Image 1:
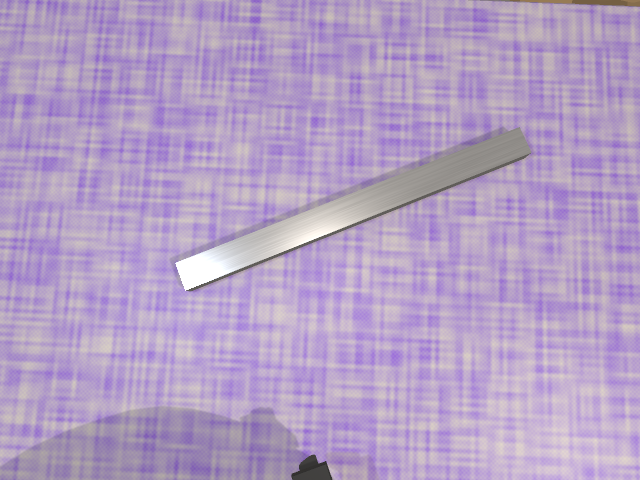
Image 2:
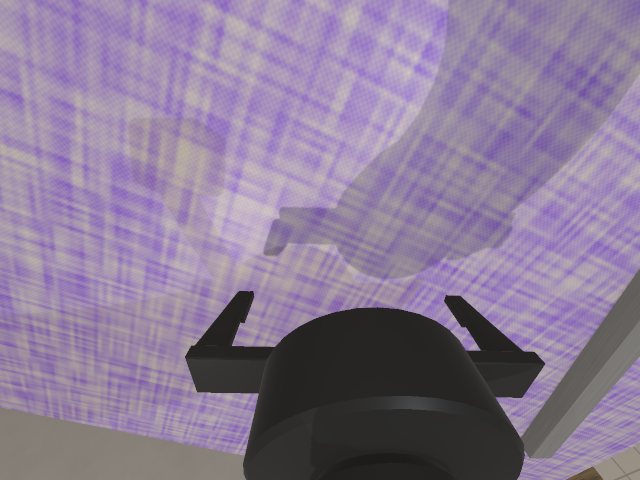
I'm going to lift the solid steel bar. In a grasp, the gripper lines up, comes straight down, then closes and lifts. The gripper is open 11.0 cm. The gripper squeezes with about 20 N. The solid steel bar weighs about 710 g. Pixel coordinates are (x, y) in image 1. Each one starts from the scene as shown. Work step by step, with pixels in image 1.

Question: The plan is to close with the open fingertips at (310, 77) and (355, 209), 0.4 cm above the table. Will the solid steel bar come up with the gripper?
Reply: Way in: a finger hits the solid steel bar at (359, 207).
Answer: No.

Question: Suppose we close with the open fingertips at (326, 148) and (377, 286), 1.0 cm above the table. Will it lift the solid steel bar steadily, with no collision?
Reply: Way in: clear.
The fingers overlap it by 0.5 cm from their tips.
Width at the pads: 2.1 cm
Once gripped, the pads press on it head-on.
Weight: about 710 g
Center of mass: (355, 209), 0.5 cm horizontally from the middle of where it's gripped
The pads can hold that.
Answer: Yes.

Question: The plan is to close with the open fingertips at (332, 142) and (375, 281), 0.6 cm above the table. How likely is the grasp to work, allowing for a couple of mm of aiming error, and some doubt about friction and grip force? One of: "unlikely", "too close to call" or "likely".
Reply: Way in: clear.
The fingers overlap it by 0.9 cm from their tips.
Width at the pads: 2.1 cm
Once gripped, the pads press on it about 5° from head-on.
Weight: about 710 g
Center of mass: (355, 209), 0.1 cm horizontally from the middle of where it's gripped
The pads can hold that.
Answer: likely

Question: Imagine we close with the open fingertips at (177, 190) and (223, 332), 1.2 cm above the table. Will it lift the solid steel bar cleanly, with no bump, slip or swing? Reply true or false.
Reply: Way in: clear.
The fingers overlap it by 0.4 cm from their tips.
Width at the pads: 2.0 cm
Once gripped, the pads press on it head-on.
Weight: about 710 g
Center of mass: (355, 209), 12.0 cm horizontally from the middle of where it's gripped
That's more twist than the pads can resist.
Answer: false

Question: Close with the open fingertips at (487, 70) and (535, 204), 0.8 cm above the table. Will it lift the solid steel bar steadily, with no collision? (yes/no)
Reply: Way in: clear.
The fingers overlap it by 0.7 cm from their tips.
Width at the pads: 2.1 cm
Once gripped, the pads press on it about 5° from head-on.
Weight: about 710 g
Center of mass: (355, 209), 13.0 cm horizontally from the middle of where it's gripped
That's more twist than the pads can resist.
Answer: no
